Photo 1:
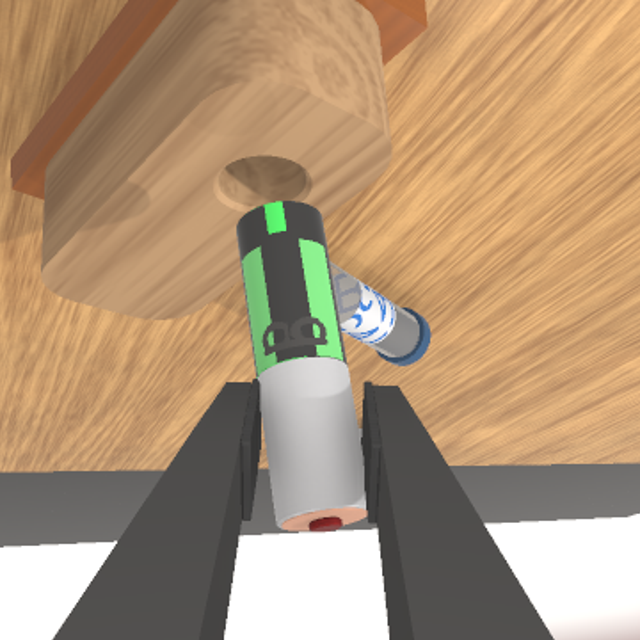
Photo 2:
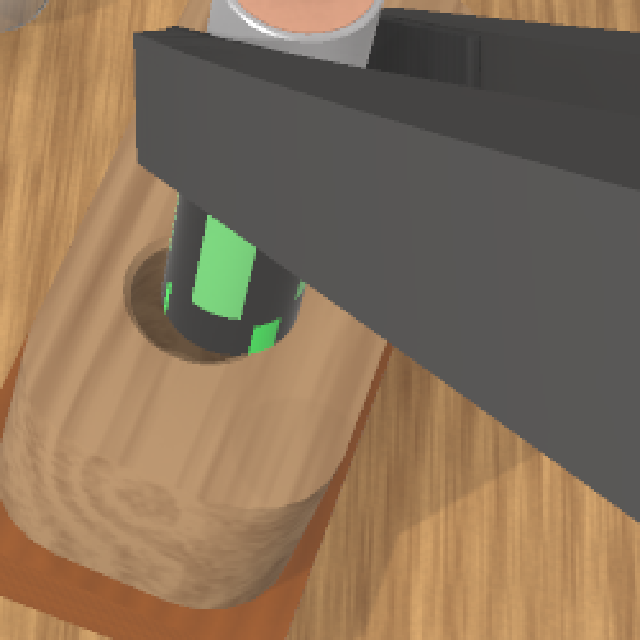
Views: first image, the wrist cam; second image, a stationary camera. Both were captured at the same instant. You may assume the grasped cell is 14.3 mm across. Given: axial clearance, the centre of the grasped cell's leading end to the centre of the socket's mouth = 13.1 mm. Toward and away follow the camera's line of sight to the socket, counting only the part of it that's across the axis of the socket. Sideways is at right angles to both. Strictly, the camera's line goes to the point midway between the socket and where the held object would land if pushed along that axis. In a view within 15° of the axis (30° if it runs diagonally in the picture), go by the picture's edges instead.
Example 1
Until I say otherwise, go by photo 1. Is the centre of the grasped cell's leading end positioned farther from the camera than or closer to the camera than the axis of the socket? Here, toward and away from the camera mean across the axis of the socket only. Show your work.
Photo 1: tip at (279, 223), socket at (262, 186)
Photo 2: tip at (230, 299), socket at (201, 297)
Let g be the gap along the axis, d the offset away from photo 1's camera, and s the offset to the right in photo 1
s ≈ 2.4 mm
In photo 1 it looks 6.0 mm out along the axis: 0.82 g + 0.57 d - 0.01 s = 6.0
In photo 2 it looks 2.8 mm across the axis (right is positive): -0.58 d - 0.82 s = 2.8
Solving: g = 13.1 mm, d = -8.2 mm
Final answer: Closer

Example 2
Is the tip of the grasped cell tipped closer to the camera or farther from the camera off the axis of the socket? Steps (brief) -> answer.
If it were straight, the grasped cell would be seen about 58° from end-on
It's seen about 60° from end-on
Its back end leans 60 - 58 = 2° farther from the camera, so its tip points closer to the camera
Final answer: Closer

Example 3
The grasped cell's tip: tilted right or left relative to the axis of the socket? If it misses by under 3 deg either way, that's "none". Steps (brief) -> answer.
Tip at (279, 223)
50 mm back along its center line: (325, 520)
If it were straight, that would be at (296, 521)
The difference has a component of 28.9 px right
At about 6.83 px/mm, that's 28.9 / 6.83 = 4.2 mm
Its back end leans asin(4.2 / 50) = 5° that way, so its tip points left
Final answer: Left

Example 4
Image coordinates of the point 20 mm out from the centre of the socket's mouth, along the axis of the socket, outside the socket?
(267, 286)

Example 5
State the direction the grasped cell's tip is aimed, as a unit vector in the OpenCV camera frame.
[-0.15, -0.94, 0.30]

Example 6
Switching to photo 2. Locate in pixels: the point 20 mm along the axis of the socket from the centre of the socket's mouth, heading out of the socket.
(240, 191)

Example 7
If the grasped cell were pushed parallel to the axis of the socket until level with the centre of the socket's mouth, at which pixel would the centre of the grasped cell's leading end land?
(204, 364)

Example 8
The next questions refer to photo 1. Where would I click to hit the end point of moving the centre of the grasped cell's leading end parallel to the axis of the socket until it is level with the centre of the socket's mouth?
(275, 156)
